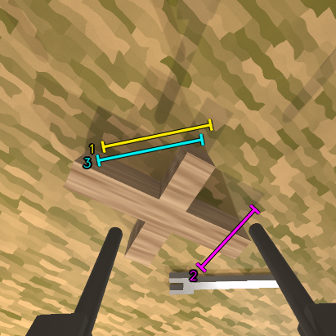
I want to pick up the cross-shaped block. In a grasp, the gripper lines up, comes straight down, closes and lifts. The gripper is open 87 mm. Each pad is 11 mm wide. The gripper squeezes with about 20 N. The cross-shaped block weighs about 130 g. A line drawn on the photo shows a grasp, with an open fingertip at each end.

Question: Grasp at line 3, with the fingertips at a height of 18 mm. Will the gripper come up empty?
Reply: Yes
